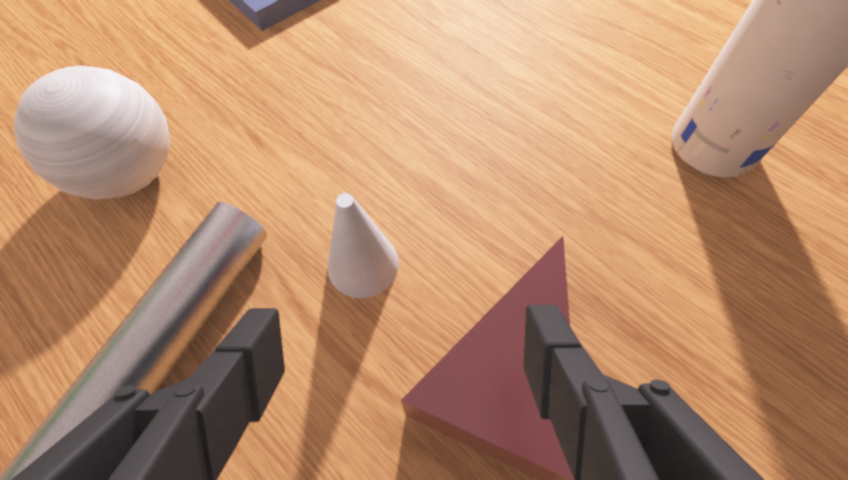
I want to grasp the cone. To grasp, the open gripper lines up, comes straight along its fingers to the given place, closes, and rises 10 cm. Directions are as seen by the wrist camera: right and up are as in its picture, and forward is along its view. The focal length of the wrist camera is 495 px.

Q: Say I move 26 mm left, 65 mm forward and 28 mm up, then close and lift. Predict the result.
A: It slips out as the fingers close.

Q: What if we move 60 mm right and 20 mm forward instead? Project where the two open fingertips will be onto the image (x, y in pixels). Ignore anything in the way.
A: (445, 331) and (664, 328)

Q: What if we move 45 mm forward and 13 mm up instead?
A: (311, 291) and (503, 288)
